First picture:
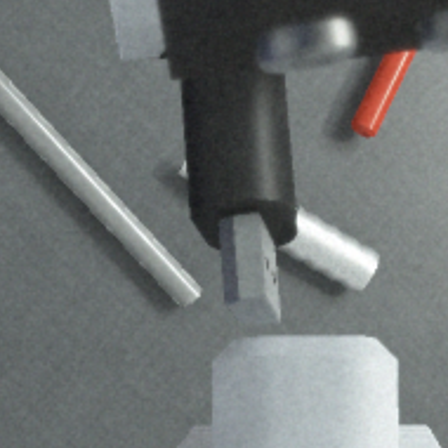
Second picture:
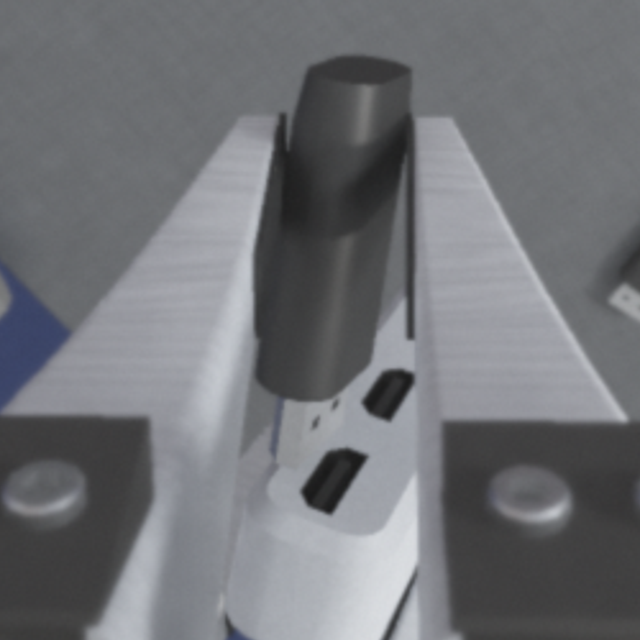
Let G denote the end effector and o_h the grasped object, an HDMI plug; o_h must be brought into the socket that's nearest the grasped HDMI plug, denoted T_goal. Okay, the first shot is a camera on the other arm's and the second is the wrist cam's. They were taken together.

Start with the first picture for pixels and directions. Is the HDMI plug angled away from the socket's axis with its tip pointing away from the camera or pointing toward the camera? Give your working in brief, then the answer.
Tip at (252, 312)
20 mm back along its center line: (238, 132)
If it were straight, that would be at (252, 127)
The difference has a component of 4.0 px away from the camera
At about 2.39 px/mm, that's 4.0 / 2.39 = 1.7 mm
Its rear end leans asin(1.7 / 20) = 5° that way, so its tip points toward the camera
Final answer: toward
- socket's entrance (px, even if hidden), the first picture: (294, 345)
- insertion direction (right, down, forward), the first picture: [0.01, 0.99, -0.12]
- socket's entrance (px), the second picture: (332, 477)
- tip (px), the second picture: (303, 441)
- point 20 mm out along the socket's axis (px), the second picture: (366, 328)
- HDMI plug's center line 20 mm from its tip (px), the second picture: (327, 282)
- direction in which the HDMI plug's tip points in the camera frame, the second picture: [-0.15, 0.98, 0.15]
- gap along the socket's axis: 3.4 mm
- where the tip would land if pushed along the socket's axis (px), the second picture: (297, 466)
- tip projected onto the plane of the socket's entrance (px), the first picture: (252, 345)
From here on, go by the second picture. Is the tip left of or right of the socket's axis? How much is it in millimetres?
left, 4.3 mm
